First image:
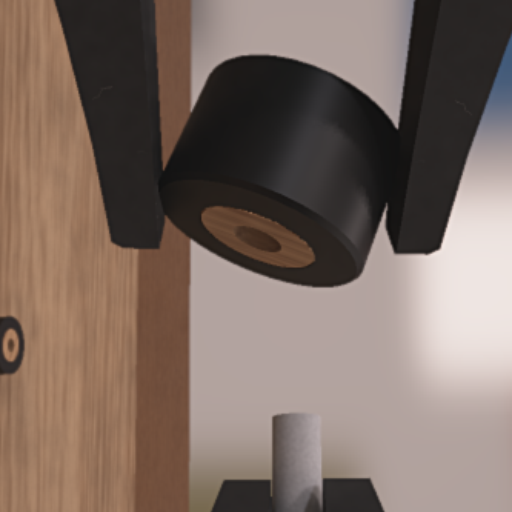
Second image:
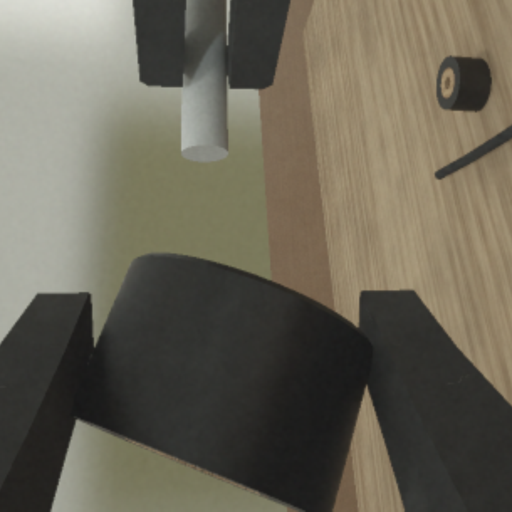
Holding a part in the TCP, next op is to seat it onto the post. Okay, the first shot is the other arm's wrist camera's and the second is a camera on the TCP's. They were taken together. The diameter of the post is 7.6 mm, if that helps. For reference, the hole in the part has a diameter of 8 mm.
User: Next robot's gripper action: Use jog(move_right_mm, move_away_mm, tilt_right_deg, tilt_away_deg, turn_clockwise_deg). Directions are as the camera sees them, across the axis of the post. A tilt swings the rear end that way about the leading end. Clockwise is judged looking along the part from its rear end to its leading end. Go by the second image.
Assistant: jog(-6.5, 10.1, 21, 3, 0)
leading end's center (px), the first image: (257, 239)
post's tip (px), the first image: (296, 417)
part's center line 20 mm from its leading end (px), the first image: (301, 132)
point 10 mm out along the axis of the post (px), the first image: (295, 355)
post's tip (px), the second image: (204, 153)
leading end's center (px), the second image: (250, 305)
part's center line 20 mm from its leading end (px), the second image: (196, 461)
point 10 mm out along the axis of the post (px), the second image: (204, 214)
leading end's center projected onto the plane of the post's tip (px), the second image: (246, 128)
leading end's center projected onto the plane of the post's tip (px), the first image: (255, 405)

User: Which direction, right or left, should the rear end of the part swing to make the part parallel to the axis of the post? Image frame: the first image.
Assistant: left

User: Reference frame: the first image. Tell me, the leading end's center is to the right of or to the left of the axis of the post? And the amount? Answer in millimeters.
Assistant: left, 6 mm

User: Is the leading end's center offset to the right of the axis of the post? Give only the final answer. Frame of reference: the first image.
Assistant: no

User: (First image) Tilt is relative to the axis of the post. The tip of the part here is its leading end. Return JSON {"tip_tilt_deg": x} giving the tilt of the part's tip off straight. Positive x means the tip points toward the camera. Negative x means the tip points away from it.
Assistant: {"tip_tilt_deg": -1.7}

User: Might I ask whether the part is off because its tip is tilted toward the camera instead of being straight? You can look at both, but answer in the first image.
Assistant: No
